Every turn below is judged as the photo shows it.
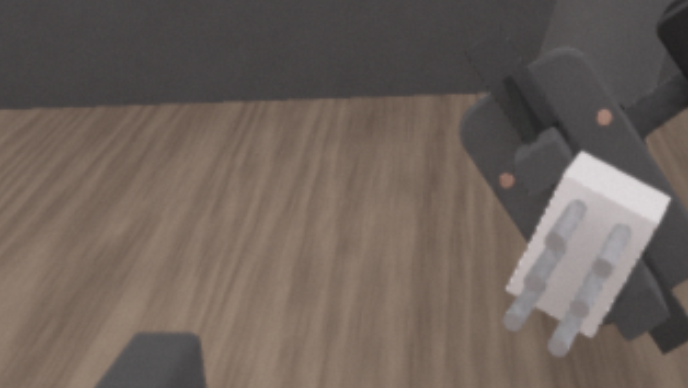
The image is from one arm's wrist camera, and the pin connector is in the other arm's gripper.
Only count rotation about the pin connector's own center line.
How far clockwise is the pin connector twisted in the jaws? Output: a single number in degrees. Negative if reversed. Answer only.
-31
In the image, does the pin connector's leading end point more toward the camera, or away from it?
toward
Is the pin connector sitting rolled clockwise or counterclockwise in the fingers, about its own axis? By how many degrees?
counterclockwise, 31°
